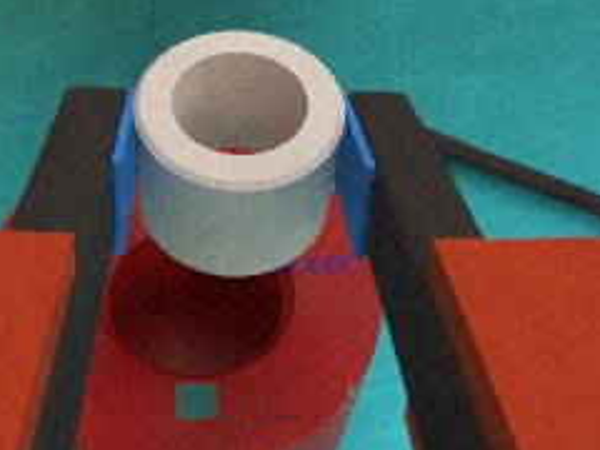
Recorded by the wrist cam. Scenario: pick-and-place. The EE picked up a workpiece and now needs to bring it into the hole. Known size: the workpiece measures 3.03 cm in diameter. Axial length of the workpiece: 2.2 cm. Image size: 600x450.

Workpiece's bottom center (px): [233, 195]
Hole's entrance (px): [195, 290]
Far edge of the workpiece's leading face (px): [235, 123]
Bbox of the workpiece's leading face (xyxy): [139, 123, 328, 275]
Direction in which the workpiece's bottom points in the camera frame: [0.04, 0.66, 0.75]
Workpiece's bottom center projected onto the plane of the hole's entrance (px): [228, 266]
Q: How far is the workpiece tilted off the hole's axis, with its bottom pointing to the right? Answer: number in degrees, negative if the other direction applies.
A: 0
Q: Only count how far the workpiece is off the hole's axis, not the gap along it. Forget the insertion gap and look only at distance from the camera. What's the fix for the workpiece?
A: Move it toward the camera.
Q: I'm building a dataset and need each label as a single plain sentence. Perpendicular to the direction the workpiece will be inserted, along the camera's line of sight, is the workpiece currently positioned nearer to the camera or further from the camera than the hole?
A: It is positioned further from the camera.
